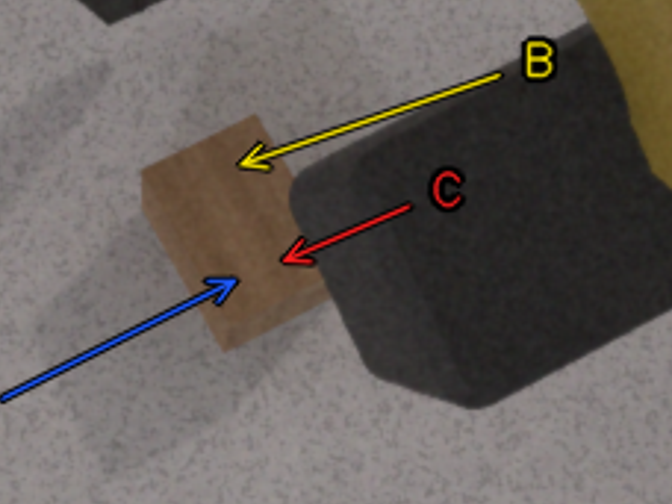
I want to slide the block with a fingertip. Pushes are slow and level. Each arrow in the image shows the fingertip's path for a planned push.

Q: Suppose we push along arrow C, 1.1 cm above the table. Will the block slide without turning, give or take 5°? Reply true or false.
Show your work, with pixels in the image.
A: The push goes from [409, 206] to [285, 260].
In the image, it goes mostly left.
The center of mass is at [239, 235].
The push's line passes below the center of mass.
Pushing left, below the center of mass, turns it clockwise.
Answer: false
